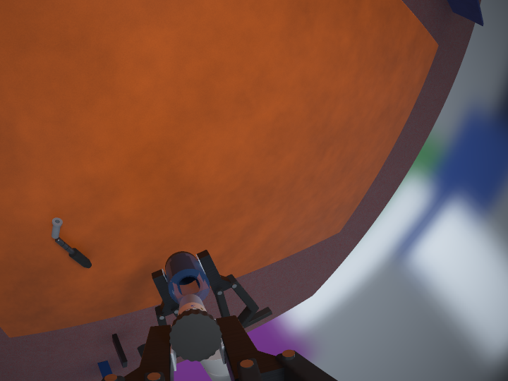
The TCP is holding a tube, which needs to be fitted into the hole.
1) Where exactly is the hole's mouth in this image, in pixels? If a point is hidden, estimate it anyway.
[189, 287]

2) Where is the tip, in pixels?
[191, 304]

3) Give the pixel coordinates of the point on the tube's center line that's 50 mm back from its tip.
[192, 317]

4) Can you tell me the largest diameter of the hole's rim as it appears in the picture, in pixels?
23 px

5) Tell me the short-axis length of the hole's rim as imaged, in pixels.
20 px

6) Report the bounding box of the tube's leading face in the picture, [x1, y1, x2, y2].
[180, 295, 201, 314]

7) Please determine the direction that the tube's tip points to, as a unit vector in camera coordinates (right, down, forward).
[-0.02, 0.30, 0.95]

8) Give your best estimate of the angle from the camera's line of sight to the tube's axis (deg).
8.3°

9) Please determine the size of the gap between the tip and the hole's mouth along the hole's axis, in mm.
12.7 mm

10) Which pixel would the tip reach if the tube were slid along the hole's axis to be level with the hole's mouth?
[188, 297]

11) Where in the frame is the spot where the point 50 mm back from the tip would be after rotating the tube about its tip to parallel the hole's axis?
[203, 341]

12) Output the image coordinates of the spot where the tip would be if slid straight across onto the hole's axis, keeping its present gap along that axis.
[191, 294]

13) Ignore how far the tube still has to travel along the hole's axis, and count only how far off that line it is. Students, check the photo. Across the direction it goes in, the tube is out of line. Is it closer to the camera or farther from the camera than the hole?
Farther

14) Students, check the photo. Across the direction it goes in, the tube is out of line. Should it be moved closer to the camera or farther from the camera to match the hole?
Closer

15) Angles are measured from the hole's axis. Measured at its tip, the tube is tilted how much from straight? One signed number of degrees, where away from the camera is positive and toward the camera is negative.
+19.5°

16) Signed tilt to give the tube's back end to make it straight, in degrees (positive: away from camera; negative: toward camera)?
+19.5°

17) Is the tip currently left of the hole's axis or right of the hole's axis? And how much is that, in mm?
left, 3.0 mm

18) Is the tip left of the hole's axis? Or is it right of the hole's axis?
left

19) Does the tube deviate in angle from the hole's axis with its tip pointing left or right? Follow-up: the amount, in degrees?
right, 1.2°

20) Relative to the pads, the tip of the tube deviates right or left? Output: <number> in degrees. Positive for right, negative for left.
+0.1
